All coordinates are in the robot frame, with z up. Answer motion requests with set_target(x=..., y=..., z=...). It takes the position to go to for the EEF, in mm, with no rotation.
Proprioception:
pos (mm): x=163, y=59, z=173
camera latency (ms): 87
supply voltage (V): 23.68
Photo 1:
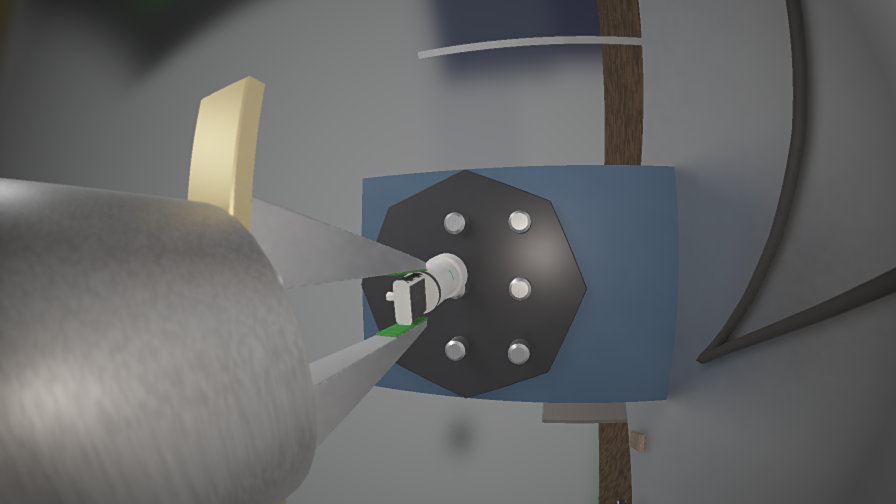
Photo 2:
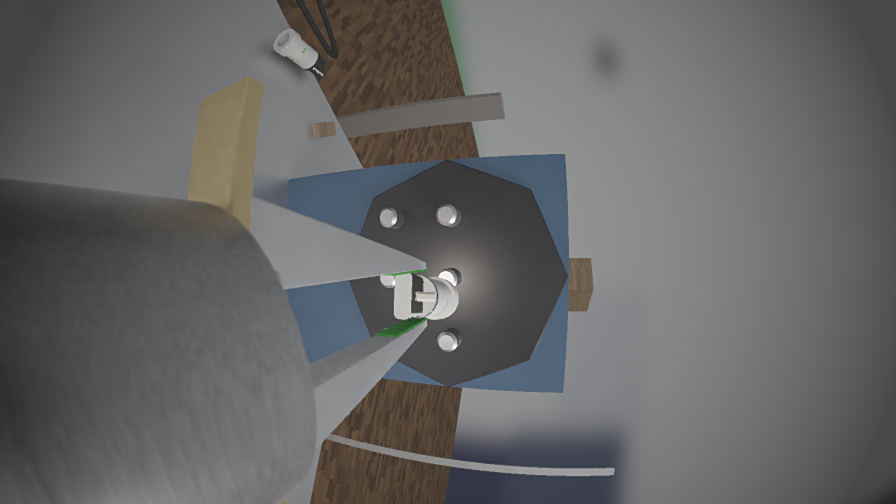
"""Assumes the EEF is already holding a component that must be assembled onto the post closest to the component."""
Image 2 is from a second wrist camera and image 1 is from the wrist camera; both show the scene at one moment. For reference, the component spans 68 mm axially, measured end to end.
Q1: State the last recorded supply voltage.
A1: 23.68 V

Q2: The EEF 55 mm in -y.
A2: set_target(x=163, y=4, z=173)
